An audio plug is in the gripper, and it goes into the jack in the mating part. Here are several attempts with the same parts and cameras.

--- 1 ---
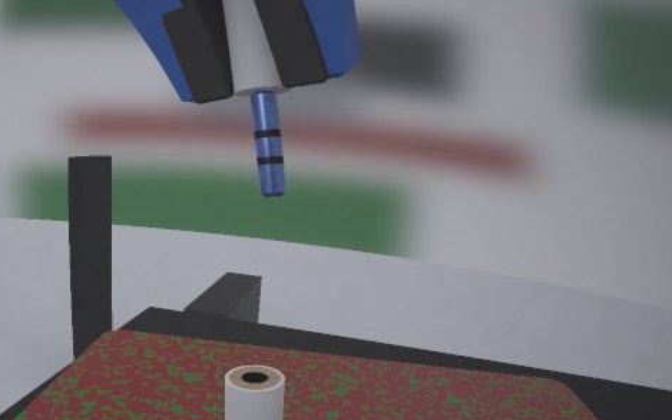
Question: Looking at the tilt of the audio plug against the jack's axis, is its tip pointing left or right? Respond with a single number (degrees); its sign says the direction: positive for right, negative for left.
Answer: +5
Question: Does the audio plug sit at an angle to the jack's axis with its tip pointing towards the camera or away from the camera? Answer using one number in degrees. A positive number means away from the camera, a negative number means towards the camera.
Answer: -3
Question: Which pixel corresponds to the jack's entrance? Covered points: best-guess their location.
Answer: (254, 377)
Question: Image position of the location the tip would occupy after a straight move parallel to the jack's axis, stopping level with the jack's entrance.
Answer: (270, 384)
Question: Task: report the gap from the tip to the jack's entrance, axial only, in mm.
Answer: 27 mm

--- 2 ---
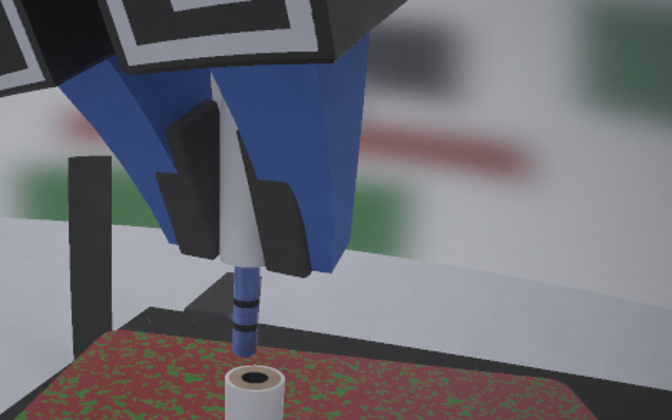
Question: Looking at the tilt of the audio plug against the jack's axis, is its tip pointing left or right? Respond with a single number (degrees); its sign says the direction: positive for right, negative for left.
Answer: -2
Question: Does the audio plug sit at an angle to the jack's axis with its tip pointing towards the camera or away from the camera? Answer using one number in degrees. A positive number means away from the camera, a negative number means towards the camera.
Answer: +3
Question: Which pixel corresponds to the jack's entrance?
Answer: (254, 377)
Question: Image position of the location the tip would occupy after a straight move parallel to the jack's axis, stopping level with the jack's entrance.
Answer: (243, 385)
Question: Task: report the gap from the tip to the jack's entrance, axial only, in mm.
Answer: 5 mm

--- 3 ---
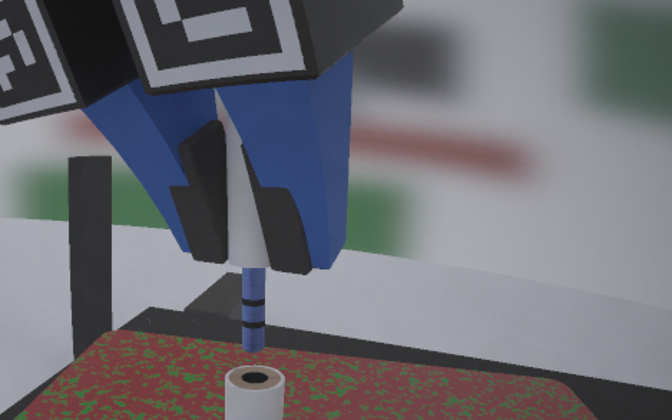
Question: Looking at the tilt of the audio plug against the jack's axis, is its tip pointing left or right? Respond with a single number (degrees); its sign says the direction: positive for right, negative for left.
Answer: 0
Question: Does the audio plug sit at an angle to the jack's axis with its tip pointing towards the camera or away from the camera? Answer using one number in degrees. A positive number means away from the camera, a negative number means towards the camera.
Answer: 0
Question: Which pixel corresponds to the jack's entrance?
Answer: (254, 377)
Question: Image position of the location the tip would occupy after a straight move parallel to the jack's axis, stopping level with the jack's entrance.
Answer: (252, 368)
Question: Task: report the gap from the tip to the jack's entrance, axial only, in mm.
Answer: 3 mm
